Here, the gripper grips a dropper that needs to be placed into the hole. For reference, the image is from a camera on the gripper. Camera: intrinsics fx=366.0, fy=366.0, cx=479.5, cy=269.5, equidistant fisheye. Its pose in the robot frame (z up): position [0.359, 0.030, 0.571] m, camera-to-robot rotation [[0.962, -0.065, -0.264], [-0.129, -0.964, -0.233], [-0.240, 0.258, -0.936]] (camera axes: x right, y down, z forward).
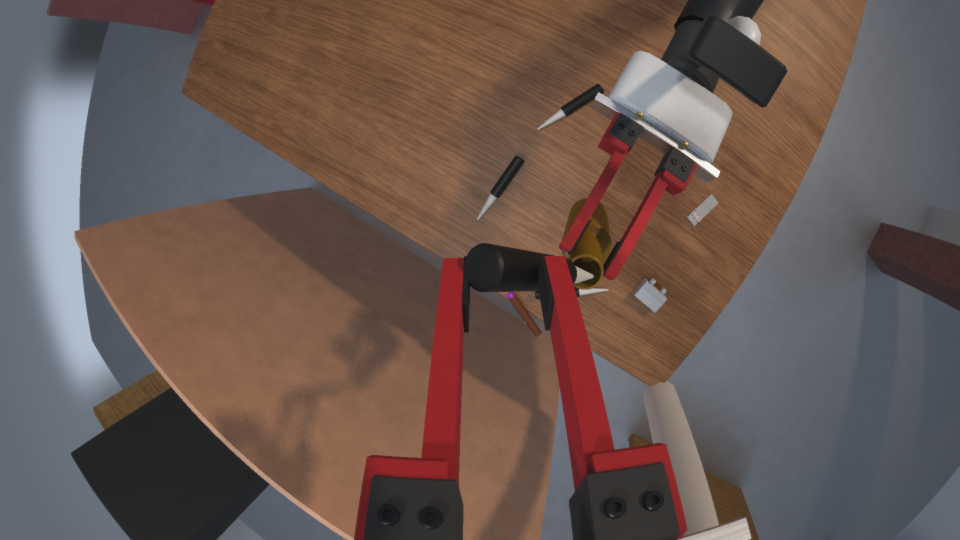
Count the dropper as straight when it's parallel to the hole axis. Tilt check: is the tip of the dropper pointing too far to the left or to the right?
right
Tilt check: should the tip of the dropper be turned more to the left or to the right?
left
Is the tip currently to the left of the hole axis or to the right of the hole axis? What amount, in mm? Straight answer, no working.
3.9 mm right
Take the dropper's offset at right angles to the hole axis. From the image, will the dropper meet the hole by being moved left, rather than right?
Yes
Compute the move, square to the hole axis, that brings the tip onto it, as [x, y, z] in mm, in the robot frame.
[-3.8, 1.0, -0.1]
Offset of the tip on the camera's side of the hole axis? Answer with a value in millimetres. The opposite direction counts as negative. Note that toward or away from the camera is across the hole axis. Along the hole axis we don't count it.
-0.7
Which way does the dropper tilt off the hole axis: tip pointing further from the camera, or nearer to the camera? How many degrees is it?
23° further
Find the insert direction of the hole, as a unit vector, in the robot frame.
[0.07, 0.11, -0.99]
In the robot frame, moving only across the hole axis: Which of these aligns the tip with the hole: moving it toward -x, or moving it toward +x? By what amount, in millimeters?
3.8 mm -x
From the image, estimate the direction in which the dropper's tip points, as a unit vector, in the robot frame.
[0.34, -0.30, -0.89]
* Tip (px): (591, 276)
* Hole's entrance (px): (584, 272)
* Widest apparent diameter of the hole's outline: 32 px
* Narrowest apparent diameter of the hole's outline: 30 px
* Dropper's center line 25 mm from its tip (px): (576, 275)
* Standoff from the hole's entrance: 3.2 mm
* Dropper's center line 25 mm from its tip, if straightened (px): (590, 295)
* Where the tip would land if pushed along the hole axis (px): (591, 274)
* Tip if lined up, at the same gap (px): (584, 274)
